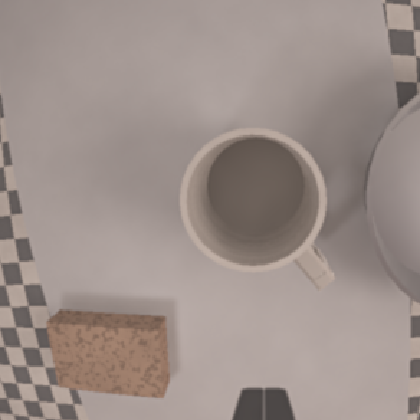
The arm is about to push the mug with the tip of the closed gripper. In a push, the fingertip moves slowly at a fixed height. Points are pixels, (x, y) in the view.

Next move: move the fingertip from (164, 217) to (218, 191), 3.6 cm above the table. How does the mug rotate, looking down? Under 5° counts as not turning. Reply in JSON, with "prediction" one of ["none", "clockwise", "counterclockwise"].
{"prediction": "clockwise"}
